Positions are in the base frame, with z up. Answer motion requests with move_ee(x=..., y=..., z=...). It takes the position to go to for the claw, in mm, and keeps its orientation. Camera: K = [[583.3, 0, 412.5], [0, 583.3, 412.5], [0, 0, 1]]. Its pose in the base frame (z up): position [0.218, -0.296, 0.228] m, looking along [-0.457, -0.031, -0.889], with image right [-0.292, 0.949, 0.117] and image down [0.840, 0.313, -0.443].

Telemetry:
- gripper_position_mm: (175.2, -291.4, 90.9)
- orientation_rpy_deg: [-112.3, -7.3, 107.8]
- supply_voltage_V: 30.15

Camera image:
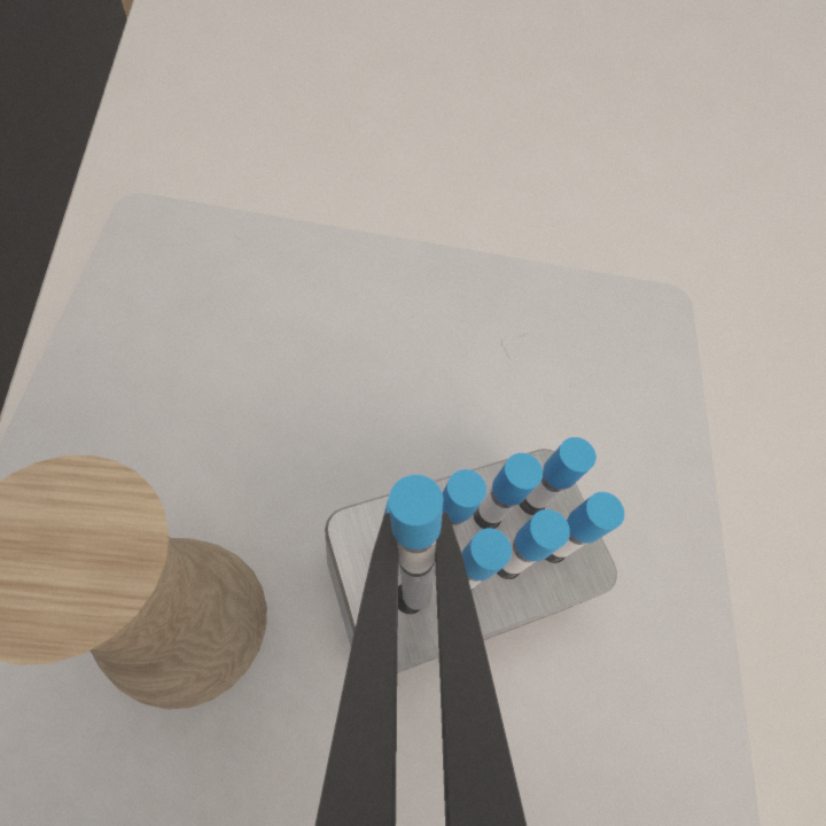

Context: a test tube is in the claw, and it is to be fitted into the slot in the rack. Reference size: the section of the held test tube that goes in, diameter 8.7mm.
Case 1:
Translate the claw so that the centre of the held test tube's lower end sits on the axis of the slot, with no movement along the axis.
move_ee(x=175.8, y=-293.2, z=90.9)
